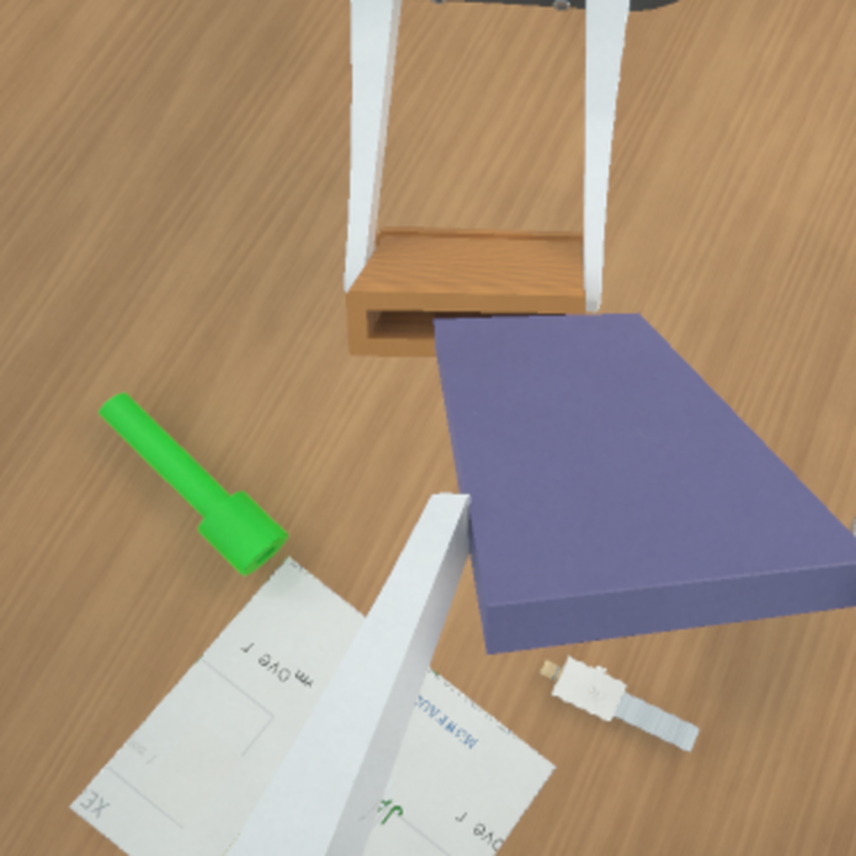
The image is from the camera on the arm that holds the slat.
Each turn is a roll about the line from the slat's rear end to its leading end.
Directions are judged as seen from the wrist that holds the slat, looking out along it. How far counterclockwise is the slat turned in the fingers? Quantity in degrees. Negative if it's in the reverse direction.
1

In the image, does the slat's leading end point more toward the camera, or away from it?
away
